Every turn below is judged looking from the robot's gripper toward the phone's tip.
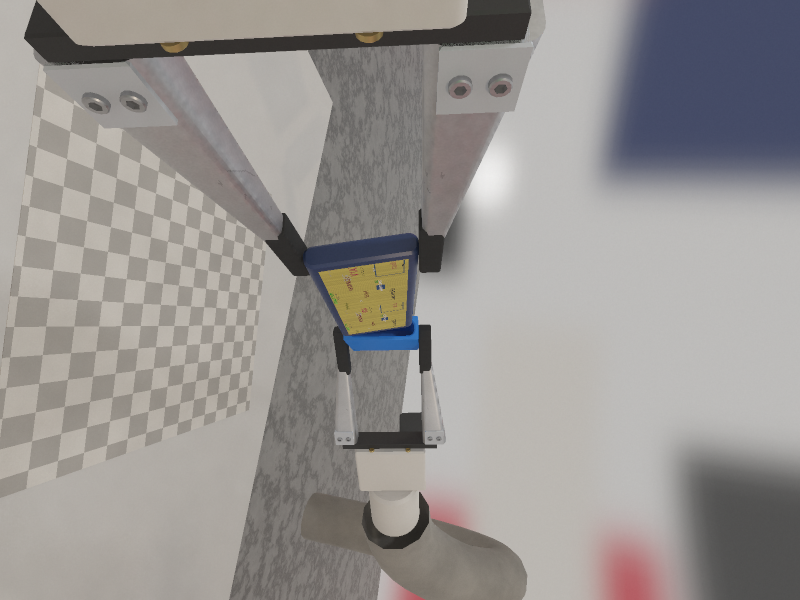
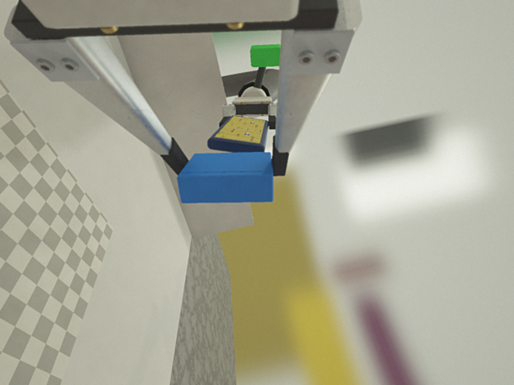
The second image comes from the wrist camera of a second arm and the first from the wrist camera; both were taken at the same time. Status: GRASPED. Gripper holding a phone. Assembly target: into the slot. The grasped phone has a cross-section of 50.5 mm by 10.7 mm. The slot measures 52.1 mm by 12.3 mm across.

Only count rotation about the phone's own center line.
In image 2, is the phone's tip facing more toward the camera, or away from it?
toward

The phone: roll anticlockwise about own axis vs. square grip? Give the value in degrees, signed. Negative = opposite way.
9

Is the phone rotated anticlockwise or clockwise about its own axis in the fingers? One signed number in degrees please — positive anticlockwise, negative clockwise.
9
